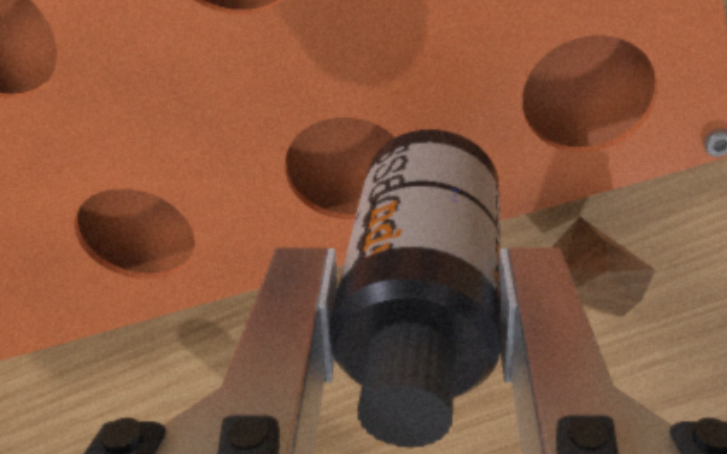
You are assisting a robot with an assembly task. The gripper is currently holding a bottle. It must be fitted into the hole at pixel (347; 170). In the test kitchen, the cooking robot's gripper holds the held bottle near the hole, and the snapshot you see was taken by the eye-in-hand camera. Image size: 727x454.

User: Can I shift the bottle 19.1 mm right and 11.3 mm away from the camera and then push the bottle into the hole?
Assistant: No. That move goes the wrong way. Swing the bottle's back end 5° right, pivoting on its leading end. Shift the bottle 19.1 mm left and 11.3 mm away from the camera. Then guide it straight in.

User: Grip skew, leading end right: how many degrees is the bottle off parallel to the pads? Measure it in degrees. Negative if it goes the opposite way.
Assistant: 5
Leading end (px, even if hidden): [433, 181]
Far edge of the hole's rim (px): [346, 219]
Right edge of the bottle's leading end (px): [489, 187]
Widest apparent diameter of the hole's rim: 126 px
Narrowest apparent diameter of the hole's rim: 101 px
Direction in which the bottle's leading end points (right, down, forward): [0.09, -0.55, 0.83]
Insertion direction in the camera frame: [0.00, -0.57, 0.82]
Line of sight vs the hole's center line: 36°
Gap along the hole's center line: 17.7 mm
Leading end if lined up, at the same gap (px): [341, 218]
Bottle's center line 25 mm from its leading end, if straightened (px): [435, 262]
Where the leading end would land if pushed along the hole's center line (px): [431, 135]
